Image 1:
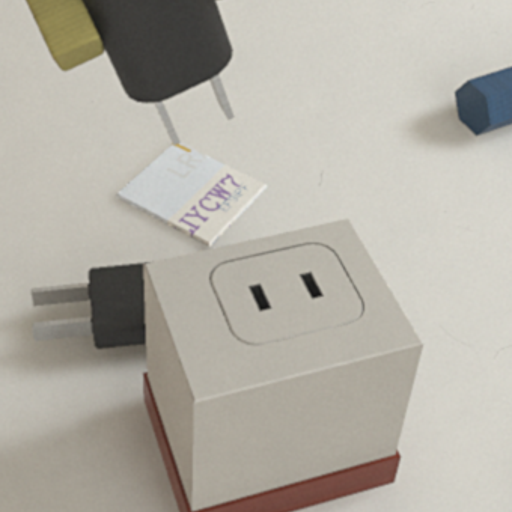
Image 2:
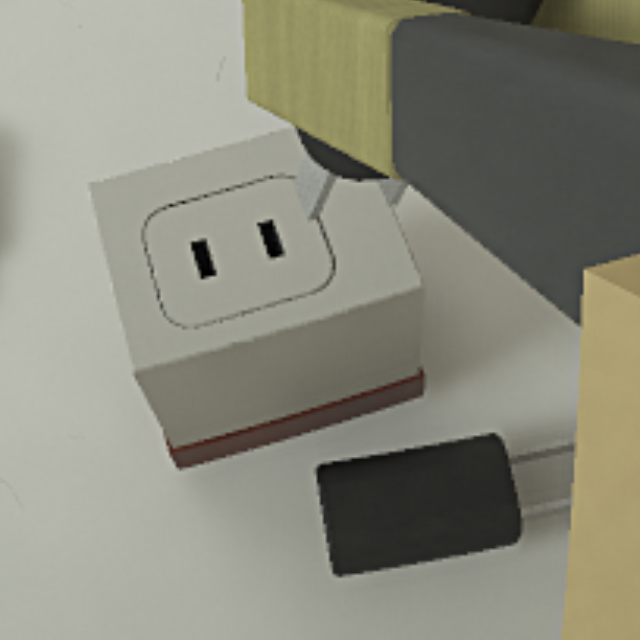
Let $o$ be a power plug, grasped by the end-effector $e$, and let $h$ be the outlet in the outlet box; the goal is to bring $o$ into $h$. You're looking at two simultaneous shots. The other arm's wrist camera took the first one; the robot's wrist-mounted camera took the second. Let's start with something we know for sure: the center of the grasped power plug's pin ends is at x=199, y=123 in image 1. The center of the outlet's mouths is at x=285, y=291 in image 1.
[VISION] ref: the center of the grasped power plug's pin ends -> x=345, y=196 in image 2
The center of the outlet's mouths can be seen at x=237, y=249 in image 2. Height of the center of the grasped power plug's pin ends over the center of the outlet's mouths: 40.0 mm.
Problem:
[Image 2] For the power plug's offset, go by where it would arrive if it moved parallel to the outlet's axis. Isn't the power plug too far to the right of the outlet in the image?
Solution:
Yes

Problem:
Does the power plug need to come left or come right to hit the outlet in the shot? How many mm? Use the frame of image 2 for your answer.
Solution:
Left, 18 mm

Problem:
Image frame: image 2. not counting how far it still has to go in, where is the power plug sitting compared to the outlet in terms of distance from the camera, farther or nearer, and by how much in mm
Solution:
nearer, 15 mm

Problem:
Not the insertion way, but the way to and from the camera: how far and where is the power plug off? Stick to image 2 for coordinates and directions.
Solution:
15 mm too close to the camera

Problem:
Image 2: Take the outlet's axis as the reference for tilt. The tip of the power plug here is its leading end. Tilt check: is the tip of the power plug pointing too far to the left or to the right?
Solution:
left

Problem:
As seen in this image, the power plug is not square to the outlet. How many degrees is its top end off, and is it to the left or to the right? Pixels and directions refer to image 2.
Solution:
17 degrees, to the right

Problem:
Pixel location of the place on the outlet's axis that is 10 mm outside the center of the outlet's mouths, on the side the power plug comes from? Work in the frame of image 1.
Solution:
x=288, y=262

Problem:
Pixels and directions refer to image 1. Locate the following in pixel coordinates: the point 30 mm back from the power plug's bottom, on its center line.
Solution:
x=157, y=18

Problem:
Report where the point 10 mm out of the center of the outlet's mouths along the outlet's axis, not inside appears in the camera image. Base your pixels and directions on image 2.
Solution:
x=231, y=223

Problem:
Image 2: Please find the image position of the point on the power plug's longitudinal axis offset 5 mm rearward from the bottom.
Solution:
x=354, y=176

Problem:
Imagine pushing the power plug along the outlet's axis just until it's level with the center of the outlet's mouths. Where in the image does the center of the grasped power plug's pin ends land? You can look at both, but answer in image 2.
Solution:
x=352, y=308

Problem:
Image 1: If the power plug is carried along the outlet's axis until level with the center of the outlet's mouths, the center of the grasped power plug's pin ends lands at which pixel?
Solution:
x=197, y=250

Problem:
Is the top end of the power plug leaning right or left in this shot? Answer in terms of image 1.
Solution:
Left.

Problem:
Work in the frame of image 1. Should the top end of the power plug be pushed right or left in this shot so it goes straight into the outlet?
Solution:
Right.
